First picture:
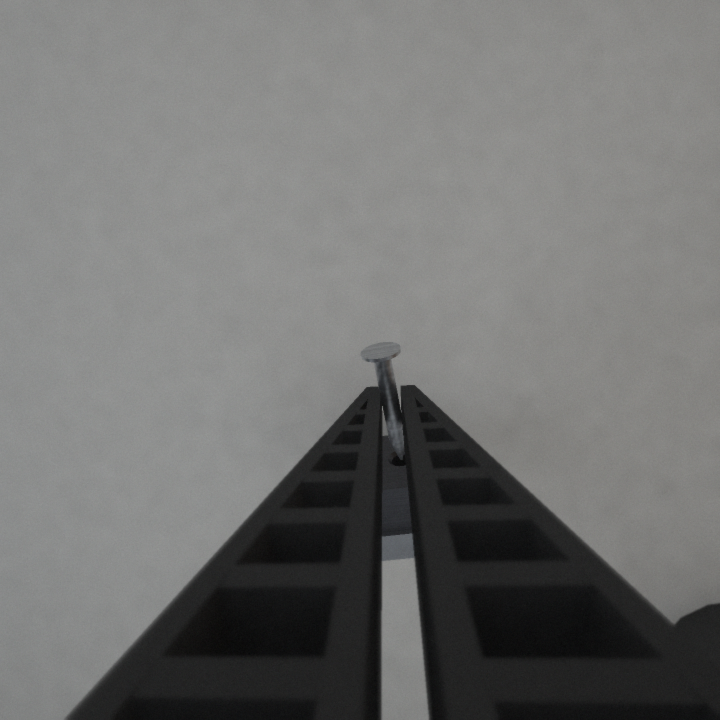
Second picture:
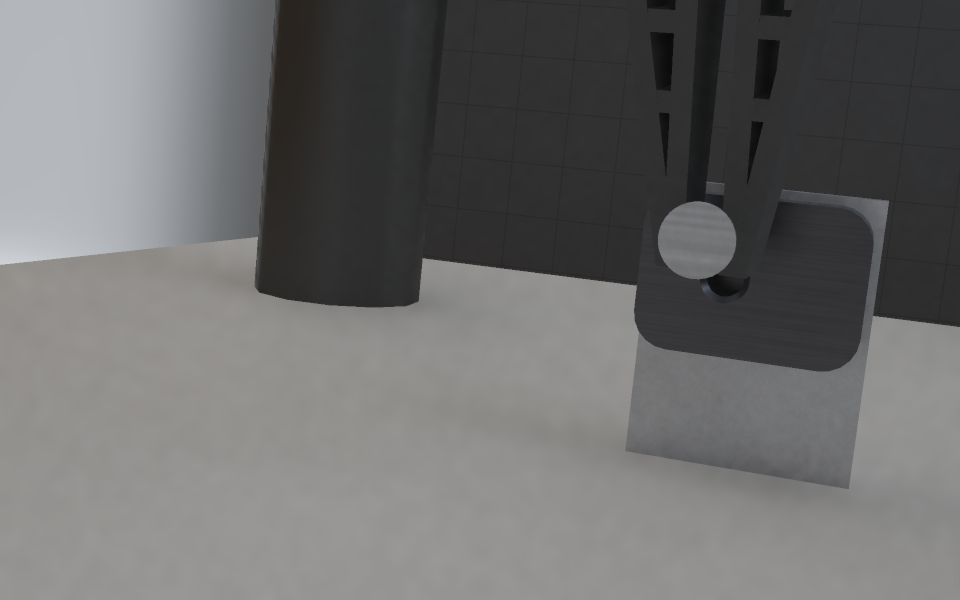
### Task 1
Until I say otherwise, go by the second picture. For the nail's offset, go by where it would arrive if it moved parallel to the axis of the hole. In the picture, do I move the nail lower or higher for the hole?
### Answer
Move it lower in the picture.
